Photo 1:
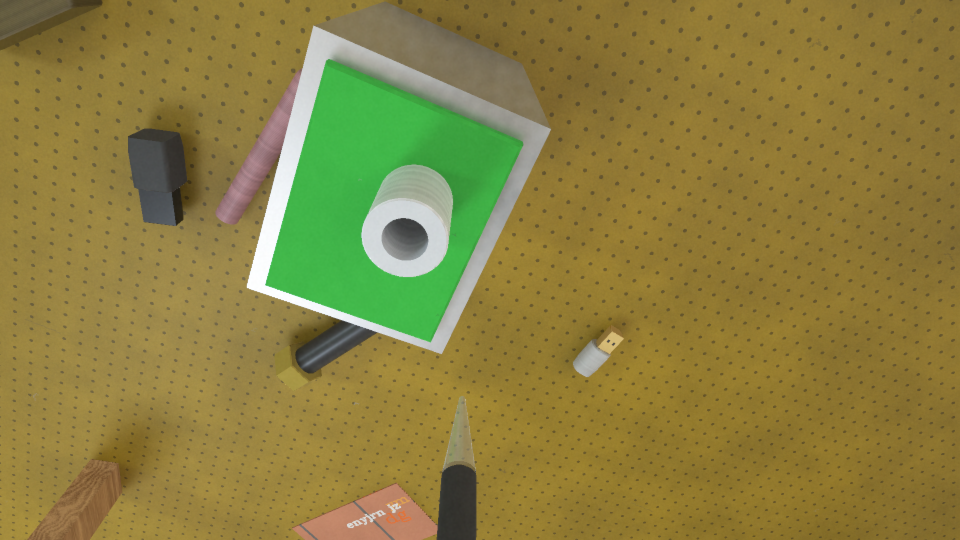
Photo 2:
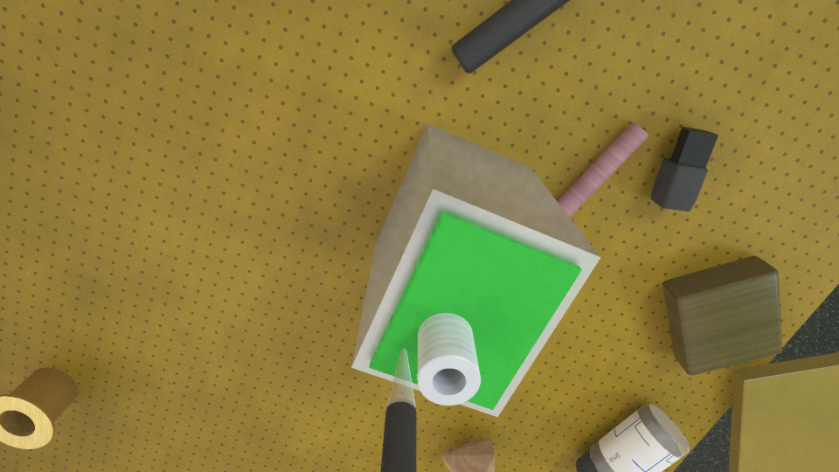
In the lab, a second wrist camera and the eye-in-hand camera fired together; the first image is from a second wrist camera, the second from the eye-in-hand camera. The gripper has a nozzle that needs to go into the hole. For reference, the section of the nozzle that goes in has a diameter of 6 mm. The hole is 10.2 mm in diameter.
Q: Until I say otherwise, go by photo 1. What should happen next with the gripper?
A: Shift the nozzle 16 mm left and 24 mm to the near side. Then slide it straight in.

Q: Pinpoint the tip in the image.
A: [462, 398]

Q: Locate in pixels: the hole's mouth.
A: [404, 239]

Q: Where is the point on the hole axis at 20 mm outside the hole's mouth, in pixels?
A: [392, 285]

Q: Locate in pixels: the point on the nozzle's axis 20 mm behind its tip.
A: [459, 474]

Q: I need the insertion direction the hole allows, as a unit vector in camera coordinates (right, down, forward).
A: [0.01, -0.49, 0.87]

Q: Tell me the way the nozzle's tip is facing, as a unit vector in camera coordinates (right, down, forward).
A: [0.01, -0.49, 0.87]

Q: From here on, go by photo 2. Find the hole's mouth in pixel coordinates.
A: [449, 381]

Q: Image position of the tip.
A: [403, 350]

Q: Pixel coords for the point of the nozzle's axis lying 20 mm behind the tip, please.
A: [401, 411]

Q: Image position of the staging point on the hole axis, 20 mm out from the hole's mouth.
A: [453, 433]

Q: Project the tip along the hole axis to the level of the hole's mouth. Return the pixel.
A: [406, 305]

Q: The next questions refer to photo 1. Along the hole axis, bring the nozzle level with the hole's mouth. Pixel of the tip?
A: [464, 340]
